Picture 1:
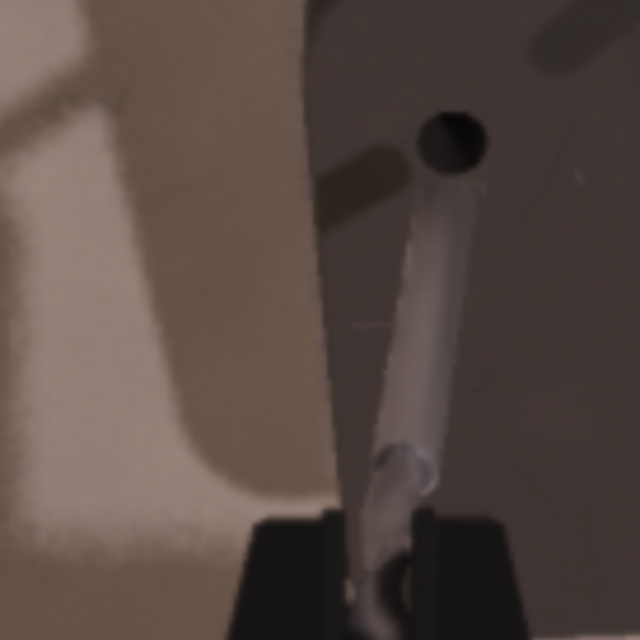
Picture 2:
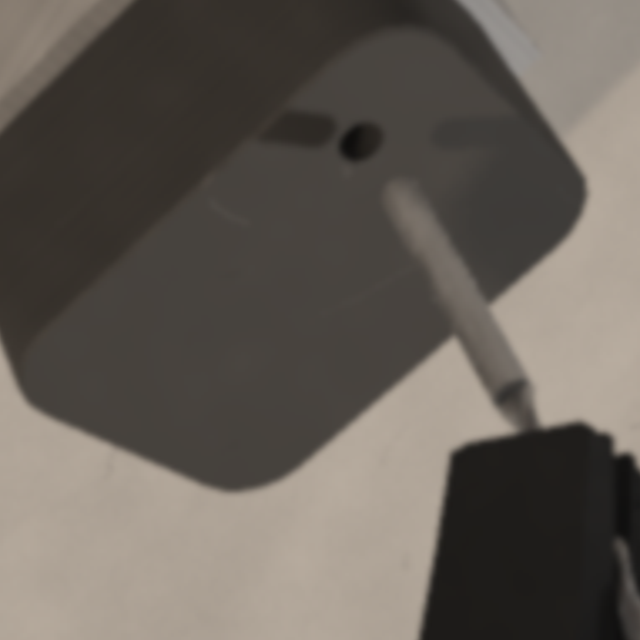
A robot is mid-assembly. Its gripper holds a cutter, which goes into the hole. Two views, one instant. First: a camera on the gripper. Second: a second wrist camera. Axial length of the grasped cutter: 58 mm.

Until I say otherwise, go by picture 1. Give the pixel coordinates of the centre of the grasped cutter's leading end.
(445, 200)
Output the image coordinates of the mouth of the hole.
(452, 143)
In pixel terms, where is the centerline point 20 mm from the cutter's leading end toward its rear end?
(414, 403)
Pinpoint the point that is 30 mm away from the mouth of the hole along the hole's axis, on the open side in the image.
(465, 441)
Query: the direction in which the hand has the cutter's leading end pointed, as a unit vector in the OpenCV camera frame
[0.10, -0.68, 0.73]
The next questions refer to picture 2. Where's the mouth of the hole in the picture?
(361, 142)
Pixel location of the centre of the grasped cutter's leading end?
(399, 191)
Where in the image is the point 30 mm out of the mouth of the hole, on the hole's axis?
(506, 385)
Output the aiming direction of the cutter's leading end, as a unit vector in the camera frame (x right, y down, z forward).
[-0.39, -0.74, 0.55]
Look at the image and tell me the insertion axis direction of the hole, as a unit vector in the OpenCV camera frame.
[-0.44, -0.77, 0.47]
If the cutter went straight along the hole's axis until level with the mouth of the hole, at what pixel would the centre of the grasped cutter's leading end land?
(364, 133)
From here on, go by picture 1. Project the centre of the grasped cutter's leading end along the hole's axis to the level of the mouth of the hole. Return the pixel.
(443, 132)
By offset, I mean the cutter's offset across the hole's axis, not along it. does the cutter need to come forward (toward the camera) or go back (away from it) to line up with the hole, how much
back, 1 mm
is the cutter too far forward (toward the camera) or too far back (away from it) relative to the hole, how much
too far forward, 1 mm
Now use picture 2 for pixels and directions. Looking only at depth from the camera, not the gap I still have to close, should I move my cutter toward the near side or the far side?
Toward the far side.
